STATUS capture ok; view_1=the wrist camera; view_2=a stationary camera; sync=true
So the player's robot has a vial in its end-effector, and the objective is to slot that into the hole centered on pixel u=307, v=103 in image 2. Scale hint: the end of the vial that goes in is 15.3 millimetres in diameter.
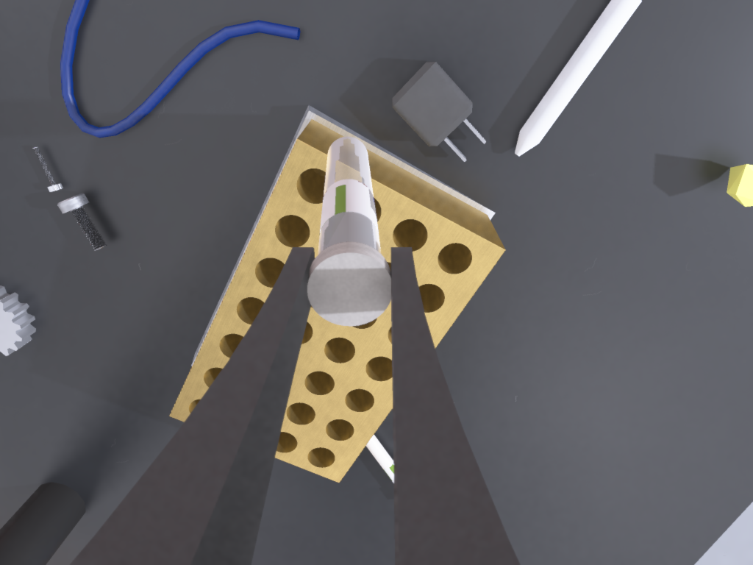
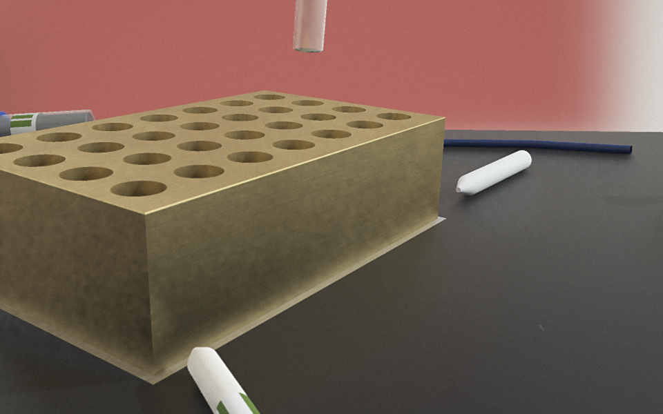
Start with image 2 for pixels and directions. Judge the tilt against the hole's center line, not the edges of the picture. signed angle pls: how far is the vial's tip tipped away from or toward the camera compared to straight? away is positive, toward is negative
+4°

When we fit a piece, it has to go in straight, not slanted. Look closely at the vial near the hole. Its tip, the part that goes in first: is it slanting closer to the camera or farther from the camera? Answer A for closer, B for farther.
B

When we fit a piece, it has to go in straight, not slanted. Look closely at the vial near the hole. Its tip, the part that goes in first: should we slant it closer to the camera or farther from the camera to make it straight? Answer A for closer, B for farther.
A

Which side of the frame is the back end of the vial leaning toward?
Right

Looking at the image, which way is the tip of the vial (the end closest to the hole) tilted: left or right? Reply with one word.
left

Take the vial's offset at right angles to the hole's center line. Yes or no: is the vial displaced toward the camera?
No

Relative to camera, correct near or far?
Near

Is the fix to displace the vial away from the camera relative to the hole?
No
